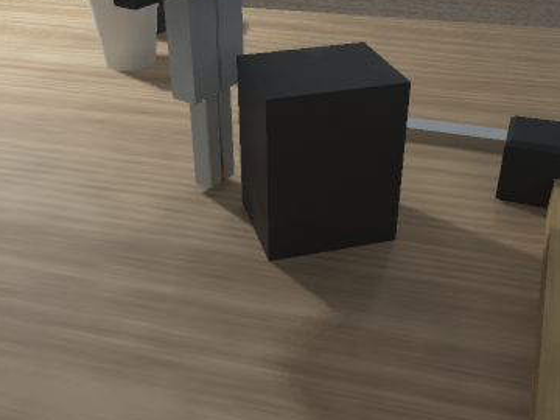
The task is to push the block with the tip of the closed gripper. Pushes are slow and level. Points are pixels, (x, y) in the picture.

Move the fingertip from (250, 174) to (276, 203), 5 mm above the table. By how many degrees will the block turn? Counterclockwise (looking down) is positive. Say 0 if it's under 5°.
27
